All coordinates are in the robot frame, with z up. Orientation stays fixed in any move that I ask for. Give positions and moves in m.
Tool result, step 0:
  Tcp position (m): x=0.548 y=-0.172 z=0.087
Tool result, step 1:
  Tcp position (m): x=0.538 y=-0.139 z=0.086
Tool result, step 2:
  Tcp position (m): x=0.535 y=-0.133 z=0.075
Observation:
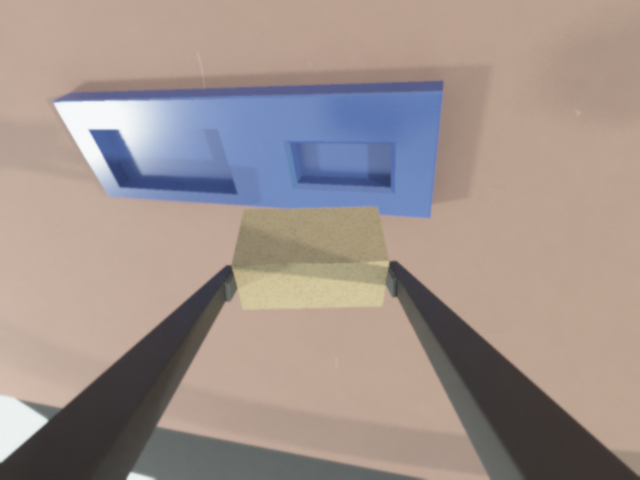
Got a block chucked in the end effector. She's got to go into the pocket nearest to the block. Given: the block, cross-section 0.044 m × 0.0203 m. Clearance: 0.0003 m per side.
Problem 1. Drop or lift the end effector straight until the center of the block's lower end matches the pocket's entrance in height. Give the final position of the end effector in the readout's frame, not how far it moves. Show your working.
Now at x=0.535 y=-0.133 z=0.075
Move by x=0.000 y=0.000 z=-0.047
x: 0.535 + 0.000 = 0.535
y: -0.133 + 0.000 = -0.133
z: 0.075 - 0.047 = 0.028
=> x=0.535 y=-0.133 z=0.028

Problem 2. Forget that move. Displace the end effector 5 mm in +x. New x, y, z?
x=0.540 y=-0.133 z=0.075
